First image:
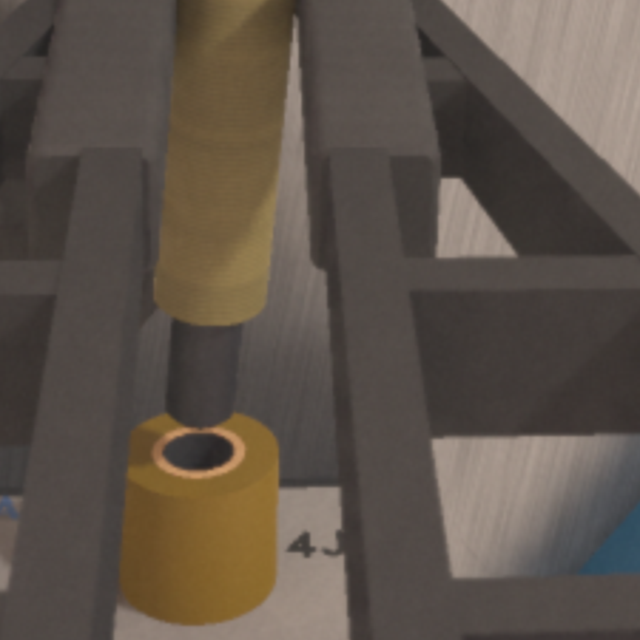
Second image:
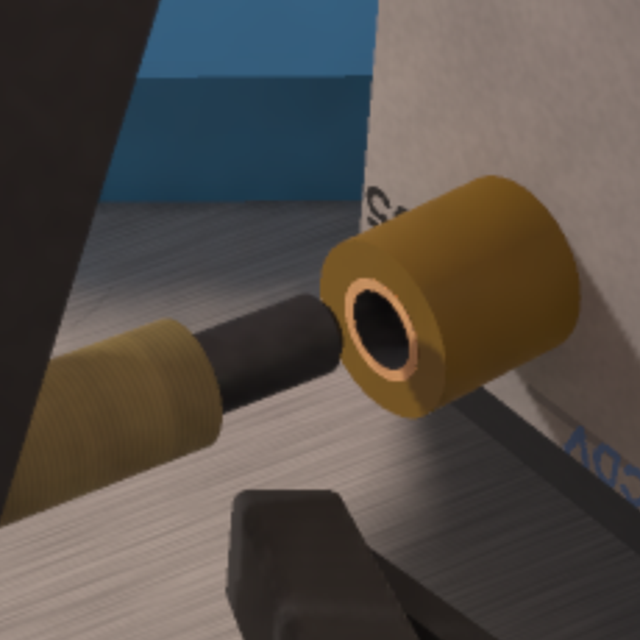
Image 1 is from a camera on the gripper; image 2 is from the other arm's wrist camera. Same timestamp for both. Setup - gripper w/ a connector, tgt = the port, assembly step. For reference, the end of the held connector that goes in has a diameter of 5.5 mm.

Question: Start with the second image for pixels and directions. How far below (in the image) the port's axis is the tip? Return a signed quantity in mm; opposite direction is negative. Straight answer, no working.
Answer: -2

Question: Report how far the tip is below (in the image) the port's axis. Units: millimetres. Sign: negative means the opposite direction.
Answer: -2

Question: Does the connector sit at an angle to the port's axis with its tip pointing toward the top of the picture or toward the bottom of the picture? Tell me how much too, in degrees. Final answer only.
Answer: Down, 5°

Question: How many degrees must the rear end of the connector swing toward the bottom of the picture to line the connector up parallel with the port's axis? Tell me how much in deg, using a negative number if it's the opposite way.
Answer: 5

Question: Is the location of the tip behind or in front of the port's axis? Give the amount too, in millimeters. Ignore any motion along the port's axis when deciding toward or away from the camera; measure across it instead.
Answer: In front, 2 mm

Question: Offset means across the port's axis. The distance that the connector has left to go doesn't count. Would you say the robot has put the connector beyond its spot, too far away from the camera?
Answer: No

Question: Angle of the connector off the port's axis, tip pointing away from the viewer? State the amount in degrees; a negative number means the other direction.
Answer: -1
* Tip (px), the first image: [199, 415]
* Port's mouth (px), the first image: [198, 451]
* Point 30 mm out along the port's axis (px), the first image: [199, 112]
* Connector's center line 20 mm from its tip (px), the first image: [219, 192]
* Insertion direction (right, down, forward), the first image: [-0.05, 0.94, 0.34]
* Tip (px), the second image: [326, 329]
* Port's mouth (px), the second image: [381, 330]
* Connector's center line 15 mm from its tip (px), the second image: [131, 403]
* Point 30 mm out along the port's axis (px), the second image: [9, 515]
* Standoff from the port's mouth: 5 mm
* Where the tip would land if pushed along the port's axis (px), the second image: [383, 301]
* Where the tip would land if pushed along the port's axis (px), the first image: [199, 468]
